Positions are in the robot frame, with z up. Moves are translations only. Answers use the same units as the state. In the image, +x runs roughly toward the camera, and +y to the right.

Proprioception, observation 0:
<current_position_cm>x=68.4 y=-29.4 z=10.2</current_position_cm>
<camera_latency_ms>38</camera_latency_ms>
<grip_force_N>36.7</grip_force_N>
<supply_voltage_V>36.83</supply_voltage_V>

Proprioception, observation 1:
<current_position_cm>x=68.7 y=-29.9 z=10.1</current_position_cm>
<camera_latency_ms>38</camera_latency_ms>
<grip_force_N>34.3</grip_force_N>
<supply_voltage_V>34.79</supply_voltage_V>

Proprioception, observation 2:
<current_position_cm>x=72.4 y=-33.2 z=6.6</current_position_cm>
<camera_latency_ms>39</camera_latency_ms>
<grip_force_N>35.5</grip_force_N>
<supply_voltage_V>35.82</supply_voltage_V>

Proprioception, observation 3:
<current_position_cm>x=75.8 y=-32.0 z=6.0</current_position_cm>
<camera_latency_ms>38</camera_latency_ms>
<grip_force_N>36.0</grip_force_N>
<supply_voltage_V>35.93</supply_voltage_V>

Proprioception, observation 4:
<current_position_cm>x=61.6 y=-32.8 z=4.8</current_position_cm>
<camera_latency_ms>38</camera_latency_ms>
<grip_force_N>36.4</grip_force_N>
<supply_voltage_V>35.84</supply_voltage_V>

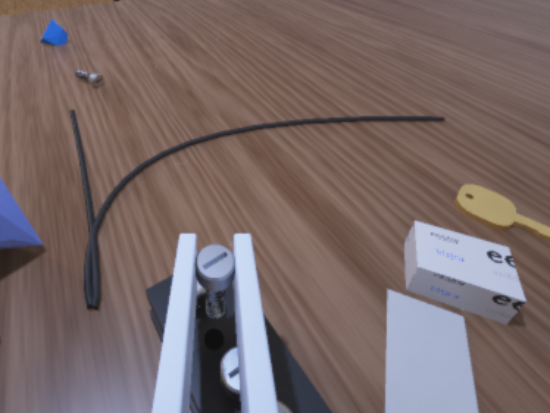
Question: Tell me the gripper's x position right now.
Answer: 61.6

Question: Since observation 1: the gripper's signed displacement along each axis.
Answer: x=-7.1 y=-2.9 z=-5.3

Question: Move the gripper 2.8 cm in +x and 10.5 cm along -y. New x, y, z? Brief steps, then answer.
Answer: Now at x=61.6 y=-32.8 z=4.8
Move by x=2.8 y=-10.5 z=0.0
x: 61.6 + 2.8 = 64.4
y: -32.8 - 10.5 = -43.3
z: 4.8 + 0.0 = 4.8
=> x=64.4 y=-43.3 z=4.8
